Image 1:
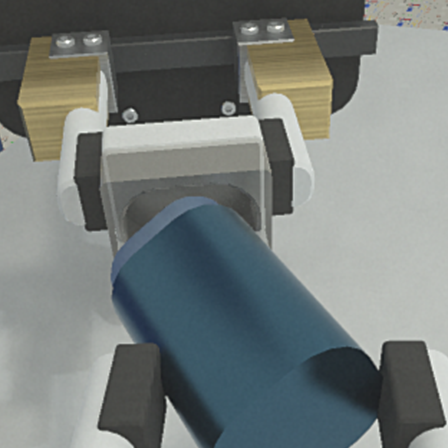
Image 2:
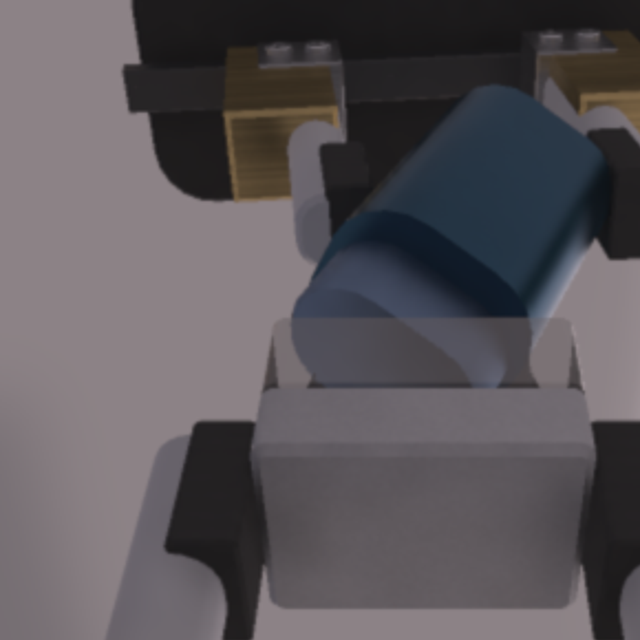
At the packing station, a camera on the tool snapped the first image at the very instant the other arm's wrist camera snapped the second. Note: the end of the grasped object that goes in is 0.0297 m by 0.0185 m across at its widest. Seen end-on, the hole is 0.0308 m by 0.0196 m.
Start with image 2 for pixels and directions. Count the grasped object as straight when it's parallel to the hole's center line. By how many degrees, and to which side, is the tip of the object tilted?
21° to the left
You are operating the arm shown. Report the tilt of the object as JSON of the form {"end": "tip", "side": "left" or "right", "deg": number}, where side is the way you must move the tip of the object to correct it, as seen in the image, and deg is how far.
{"end": "tip", "side": "right", "deg": 21}
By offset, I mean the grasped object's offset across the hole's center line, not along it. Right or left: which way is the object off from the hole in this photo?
It's off to the left.
